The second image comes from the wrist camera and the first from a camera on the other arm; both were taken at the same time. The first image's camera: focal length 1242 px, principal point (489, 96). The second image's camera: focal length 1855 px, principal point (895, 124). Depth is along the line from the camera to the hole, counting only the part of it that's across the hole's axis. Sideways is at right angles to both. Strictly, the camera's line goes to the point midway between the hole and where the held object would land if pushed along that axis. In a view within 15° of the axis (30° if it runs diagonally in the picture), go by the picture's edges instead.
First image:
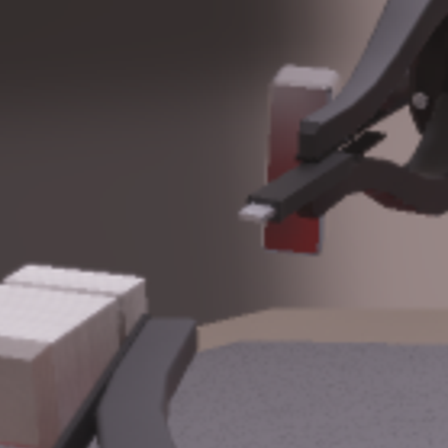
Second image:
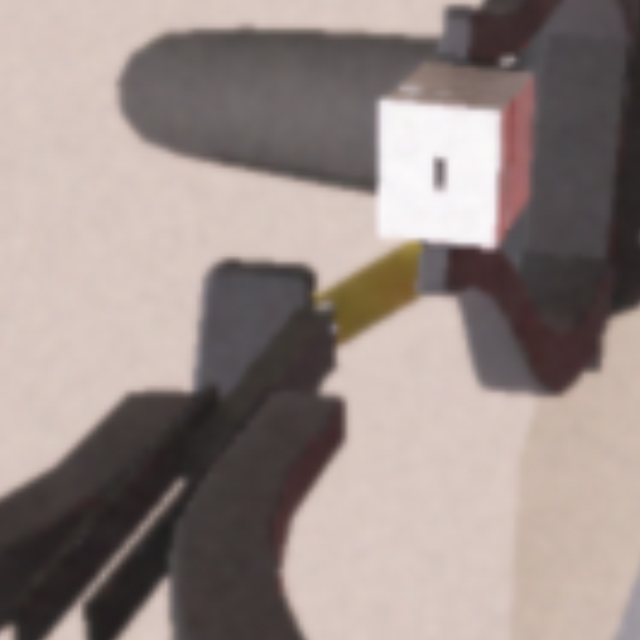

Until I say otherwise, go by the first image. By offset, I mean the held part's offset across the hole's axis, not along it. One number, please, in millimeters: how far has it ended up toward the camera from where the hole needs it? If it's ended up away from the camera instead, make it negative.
+3.8 mm
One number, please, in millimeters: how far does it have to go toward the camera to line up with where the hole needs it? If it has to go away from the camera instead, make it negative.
-3.8 mm
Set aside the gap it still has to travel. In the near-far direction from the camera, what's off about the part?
It's too near the camera.
